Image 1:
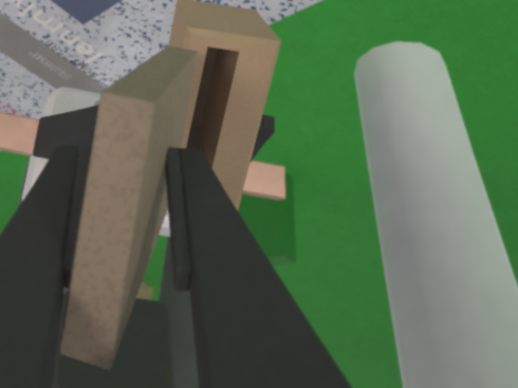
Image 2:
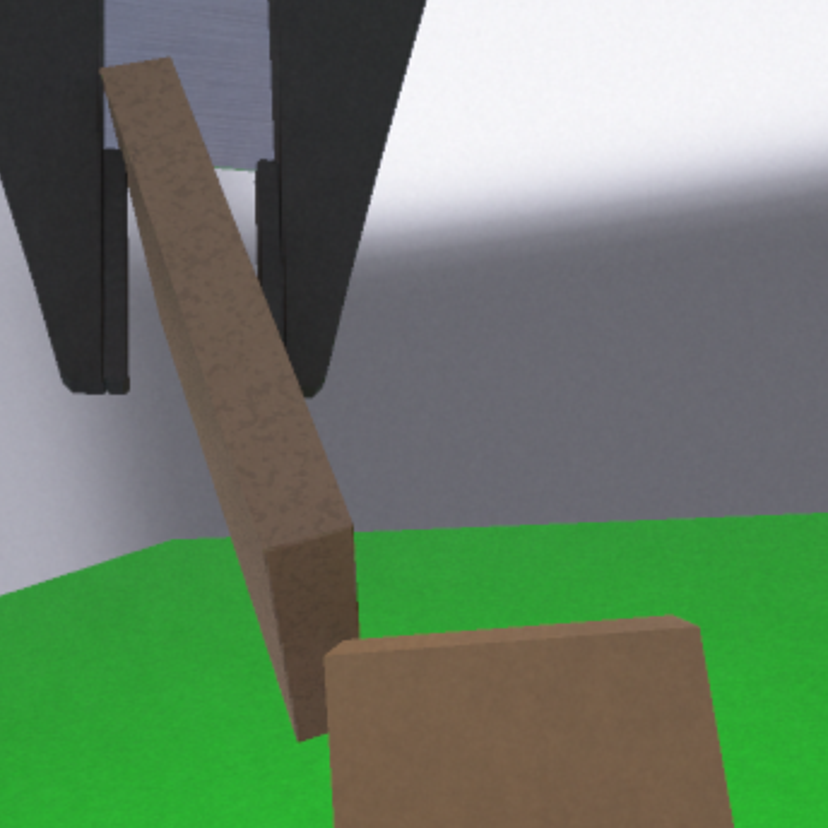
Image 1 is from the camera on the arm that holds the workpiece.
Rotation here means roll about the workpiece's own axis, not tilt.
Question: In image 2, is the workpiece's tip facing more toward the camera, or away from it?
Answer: Toward
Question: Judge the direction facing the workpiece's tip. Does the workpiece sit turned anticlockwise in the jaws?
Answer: Yes
